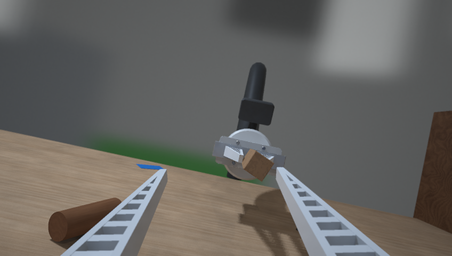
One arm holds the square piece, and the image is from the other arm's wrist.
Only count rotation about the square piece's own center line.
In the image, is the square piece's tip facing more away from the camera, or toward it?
Toward

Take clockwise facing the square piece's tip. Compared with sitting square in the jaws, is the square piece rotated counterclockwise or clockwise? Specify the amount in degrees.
Clockwise, 22.0 degrees
